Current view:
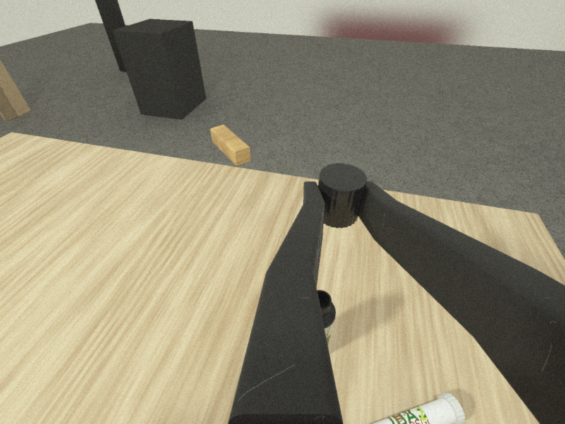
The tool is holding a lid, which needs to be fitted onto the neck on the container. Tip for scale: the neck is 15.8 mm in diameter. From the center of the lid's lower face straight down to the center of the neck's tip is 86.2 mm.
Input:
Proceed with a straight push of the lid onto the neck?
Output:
Yes. It's lined up and straight, so slide it straight on.
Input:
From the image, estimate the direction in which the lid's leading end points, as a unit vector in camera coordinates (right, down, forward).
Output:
[0.00, 0.74, 0.67]
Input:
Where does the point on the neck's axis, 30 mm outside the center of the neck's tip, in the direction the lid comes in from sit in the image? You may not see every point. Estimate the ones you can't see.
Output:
(325, 275)
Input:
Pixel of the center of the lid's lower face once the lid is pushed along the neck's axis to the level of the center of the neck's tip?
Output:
(320, 300)
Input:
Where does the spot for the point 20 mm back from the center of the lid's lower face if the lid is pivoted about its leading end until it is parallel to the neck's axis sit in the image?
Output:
(341, 181)
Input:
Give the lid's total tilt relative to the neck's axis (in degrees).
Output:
0°
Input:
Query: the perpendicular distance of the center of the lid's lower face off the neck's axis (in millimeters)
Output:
0.7 mm
